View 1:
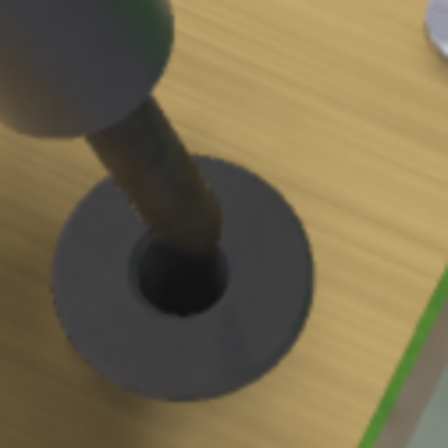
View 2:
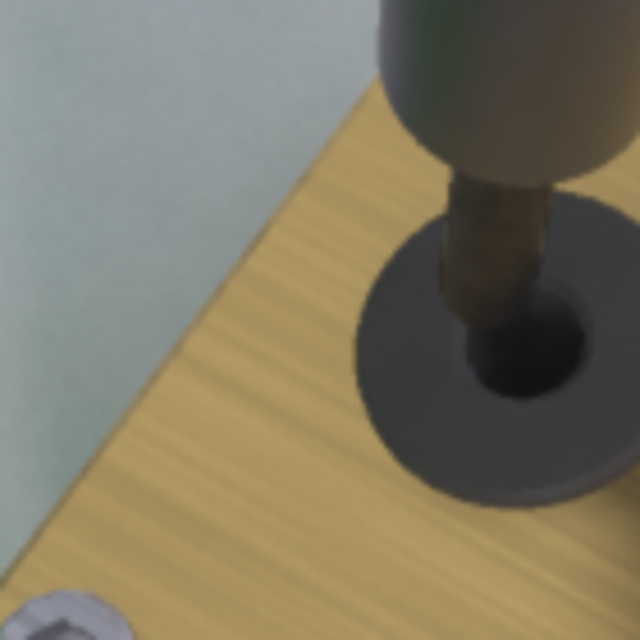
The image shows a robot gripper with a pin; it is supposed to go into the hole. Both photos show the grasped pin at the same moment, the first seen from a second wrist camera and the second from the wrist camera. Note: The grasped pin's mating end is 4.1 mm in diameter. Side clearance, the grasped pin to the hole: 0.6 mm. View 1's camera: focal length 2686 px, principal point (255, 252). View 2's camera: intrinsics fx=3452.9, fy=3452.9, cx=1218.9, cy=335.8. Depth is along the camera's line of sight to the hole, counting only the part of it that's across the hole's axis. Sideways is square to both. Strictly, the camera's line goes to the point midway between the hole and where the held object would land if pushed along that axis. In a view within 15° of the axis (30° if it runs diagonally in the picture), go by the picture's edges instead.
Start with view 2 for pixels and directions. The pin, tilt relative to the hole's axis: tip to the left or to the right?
left

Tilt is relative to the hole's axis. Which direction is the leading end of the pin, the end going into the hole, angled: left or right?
left

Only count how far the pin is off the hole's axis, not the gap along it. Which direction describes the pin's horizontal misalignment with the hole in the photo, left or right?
Left

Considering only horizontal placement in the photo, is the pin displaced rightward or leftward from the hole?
It's displaced leftward.

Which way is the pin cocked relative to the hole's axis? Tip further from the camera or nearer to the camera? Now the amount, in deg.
7.1° further

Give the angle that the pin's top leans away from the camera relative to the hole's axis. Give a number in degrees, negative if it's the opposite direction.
-7.1

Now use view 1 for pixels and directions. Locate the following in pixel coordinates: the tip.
(211, 258)

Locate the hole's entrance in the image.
(183, 270)

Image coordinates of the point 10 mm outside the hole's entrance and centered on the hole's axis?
(181, 203)

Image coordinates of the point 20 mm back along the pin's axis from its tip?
(119, 117)

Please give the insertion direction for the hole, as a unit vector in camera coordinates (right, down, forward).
[-0.02, 0.37, 0.93]

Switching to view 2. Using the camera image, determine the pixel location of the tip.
(479, 330)

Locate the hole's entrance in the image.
(522, 339)

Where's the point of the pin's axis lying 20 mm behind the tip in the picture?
(507, 153)

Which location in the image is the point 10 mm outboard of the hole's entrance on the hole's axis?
(481, 250)

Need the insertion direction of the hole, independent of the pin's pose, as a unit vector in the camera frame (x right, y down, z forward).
[-0.02, 0.37, 0.93]

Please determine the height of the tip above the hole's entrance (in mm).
1.3

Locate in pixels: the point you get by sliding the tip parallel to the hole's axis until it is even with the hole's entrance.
(485, 341)

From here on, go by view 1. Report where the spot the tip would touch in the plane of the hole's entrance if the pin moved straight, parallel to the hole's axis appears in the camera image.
(211, 266)
